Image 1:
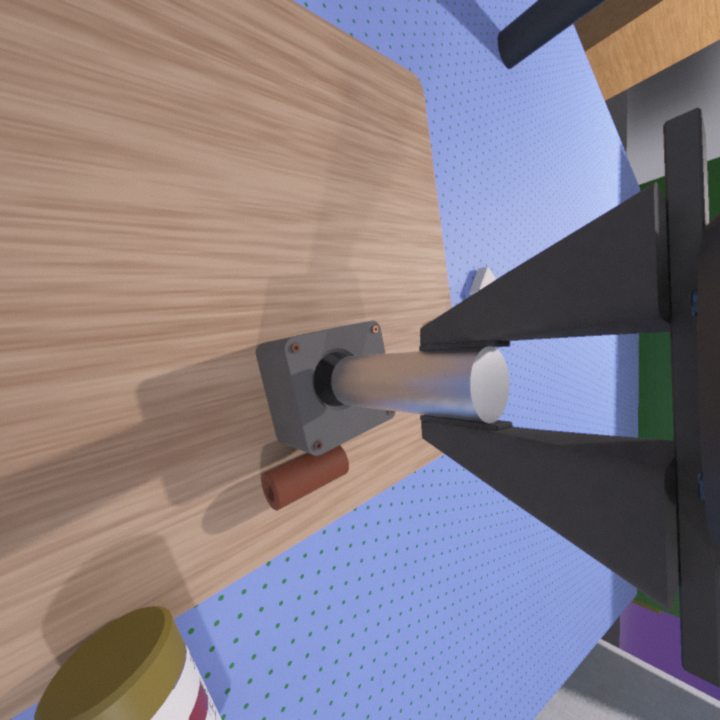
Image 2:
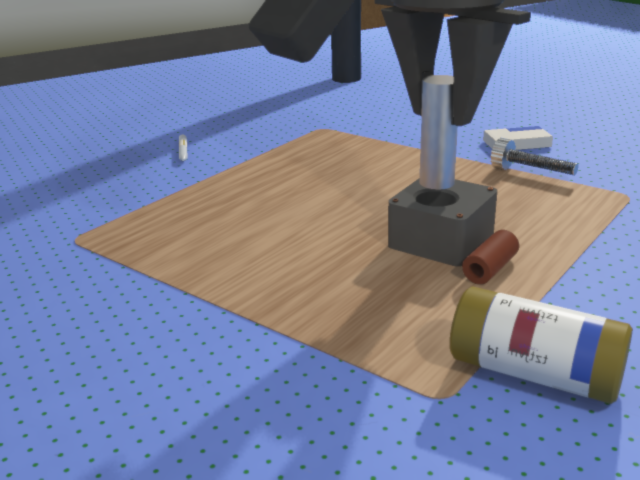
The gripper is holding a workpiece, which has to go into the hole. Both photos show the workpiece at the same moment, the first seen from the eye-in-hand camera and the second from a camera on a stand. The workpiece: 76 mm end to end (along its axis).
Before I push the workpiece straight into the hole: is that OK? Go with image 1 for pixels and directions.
Yes. It's lined up and straight, so guide it straight in.
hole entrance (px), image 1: (339, 379)
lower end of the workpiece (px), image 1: (351, 380)
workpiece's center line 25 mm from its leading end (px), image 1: (385, 381)
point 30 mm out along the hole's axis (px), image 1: (376, 380)
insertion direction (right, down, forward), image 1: [-0.64, 0.03, 0.76]
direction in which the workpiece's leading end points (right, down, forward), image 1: [-0.64, 0.03, 0.76]
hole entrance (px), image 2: (436, 196)
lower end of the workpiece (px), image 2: (436, 182)
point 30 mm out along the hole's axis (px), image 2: (437, 158)
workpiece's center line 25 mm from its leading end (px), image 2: (438, 150)
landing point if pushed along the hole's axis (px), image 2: (436, 197)
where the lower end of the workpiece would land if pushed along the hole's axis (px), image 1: (338, 380)
